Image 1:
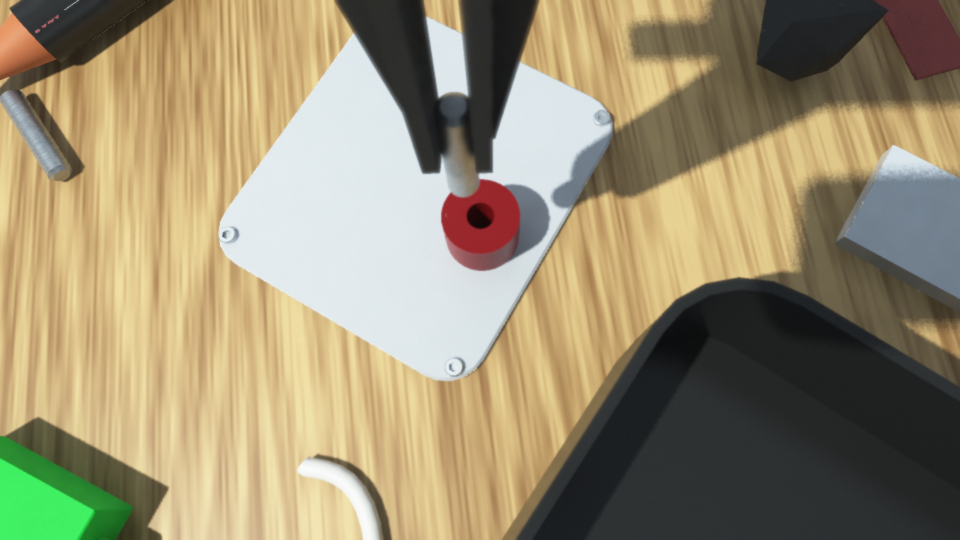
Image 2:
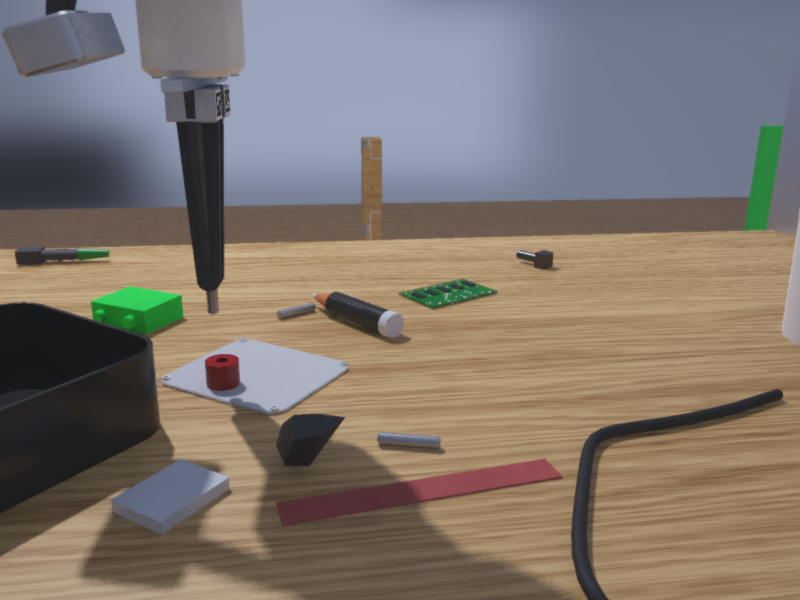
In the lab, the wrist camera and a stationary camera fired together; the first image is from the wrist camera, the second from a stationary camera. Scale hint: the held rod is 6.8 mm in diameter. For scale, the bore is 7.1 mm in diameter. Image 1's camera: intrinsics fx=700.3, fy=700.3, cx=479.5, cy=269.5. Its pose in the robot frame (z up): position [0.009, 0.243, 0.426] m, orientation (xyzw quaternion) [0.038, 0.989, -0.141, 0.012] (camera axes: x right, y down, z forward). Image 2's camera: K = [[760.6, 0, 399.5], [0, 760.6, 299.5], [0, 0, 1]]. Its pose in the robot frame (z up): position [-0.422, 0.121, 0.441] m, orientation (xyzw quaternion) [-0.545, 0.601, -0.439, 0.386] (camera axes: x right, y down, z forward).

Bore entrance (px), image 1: (480, 215)
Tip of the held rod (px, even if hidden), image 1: (463, 184)
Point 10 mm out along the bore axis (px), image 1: (479, 201)
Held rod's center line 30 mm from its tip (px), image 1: (454, 114)
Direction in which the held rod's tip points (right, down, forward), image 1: [0.03, 0.28, 0.96]
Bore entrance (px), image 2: (221, 360)
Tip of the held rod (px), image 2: (213, 313)
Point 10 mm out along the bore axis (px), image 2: (220, 344)
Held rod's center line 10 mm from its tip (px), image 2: (212, 297)
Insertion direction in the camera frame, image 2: [-0.01, 0.95, 0.32]
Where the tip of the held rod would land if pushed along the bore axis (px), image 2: (216, 358)
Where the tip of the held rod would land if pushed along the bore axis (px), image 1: (470, 229)
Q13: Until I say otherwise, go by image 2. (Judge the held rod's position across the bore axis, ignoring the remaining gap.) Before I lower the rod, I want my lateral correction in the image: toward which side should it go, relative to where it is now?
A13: The right.
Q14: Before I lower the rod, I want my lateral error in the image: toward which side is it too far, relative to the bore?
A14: The left.
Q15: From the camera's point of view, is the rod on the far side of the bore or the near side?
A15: The far side
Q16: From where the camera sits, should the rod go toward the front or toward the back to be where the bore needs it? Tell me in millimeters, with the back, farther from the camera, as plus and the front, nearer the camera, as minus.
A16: -3.3 mm
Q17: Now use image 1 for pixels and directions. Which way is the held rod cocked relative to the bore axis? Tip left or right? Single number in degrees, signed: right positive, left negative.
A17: 0
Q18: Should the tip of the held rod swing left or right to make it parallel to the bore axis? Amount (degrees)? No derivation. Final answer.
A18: 0°
